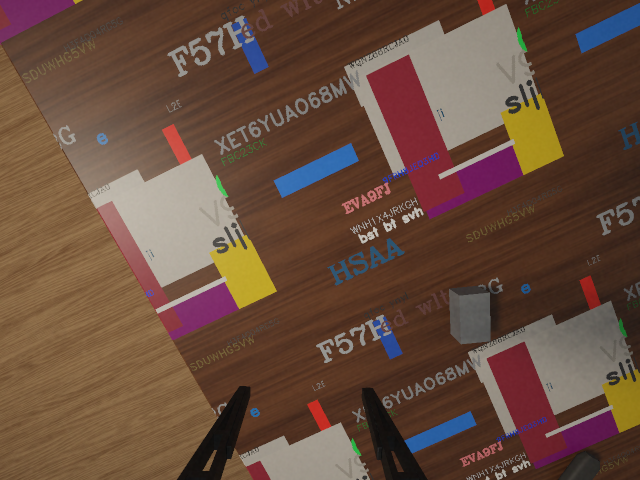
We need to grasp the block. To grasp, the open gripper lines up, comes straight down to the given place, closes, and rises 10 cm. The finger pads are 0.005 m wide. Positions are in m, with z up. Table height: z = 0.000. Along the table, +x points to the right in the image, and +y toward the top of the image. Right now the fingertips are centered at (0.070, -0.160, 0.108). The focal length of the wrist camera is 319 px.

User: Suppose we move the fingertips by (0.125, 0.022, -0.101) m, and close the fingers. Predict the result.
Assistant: The fingers miss it, and close on air.

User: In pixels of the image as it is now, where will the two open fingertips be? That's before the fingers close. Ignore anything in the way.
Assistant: (442, 279) and (506, 281)
